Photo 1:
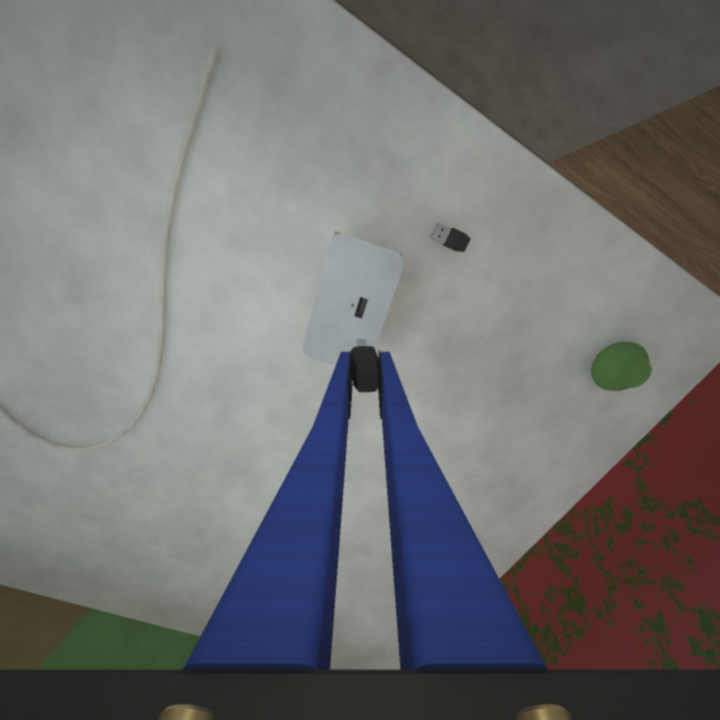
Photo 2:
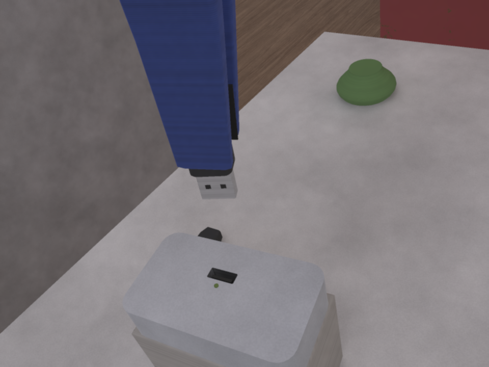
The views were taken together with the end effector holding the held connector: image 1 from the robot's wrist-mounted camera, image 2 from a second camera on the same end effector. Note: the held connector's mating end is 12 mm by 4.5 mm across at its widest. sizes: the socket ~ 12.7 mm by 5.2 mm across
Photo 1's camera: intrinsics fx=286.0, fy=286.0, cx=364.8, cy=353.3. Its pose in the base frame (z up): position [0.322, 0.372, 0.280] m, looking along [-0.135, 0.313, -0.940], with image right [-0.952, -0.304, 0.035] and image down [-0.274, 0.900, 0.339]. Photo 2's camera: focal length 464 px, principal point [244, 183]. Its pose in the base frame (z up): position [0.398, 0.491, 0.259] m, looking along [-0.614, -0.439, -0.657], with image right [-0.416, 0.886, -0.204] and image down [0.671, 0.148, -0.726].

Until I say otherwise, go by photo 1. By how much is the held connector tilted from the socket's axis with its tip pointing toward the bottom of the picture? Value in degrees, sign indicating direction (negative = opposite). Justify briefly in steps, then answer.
Tip at [361, 350]
20 mm back along its center line: [365, 368]
If it were straight, that would be at [362, 367]
The difference has a component of 1.7 px toward the bottom of the picture
At about 2.29 px/mm, that's 1.7 / 2.29 = 0.7 mm
Its rear end leans asin(0.7 / 20) = 2° that way, so its tip points toward the top of the picture
Answer: -2
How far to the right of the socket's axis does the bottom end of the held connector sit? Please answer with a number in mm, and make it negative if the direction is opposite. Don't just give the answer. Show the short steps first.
Tip at [361, 350], socket at [361, 307]
Gap along the axis ≈ 47.9 mm
Pushed straight in, it lands at [359, 325]
Its miss has a component of 1.8 px to the left
Scale that way ≈ 1.61 px/mm
Offset = 1.8 / 1.61 = 1.1 mm
Answer: -1.1
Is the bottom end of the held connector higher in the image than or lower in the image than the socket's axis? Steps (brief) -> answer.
Tip at [361, 350], socket at [361, 307]
Gap along the axis ≈ 47.9 mm
Pushed straight in, it lands at [359, 325]
Its miss has a component of 17.7 px toward the bottom of the picture
Scale that way ≈ 1.59 px/mm
Offset = 17.7 / 1.59 = 11.1 mm
Answer: Lower
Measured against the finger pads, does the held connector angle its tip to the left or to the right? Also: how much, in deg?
5 degrees left
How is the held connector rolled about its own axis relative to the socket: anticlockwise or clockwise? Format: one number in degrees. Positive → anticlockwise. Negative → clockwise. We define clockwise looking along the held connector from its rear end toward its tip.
18
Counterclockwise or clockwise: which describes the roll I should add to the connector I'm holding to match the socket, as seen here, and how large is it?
Clockwise, 18°.
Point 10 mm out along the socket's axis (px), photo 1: [361, 311]
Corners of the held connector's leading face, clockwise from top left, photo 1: [356, 338], [365, 338], [365, 362], [356, 362]
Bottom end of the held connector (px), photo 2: [220, 195]
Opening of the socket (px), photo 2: [222, 275]
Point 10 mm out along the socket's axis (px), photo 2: [216, 260]
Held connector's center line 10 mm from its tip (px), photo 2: [214, 172]
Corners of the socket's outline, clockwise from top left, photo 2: [212, 267], [238, 274], [232, 284], [206, 276]
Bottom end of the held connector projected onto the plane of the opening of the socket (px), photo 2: [247, 277]
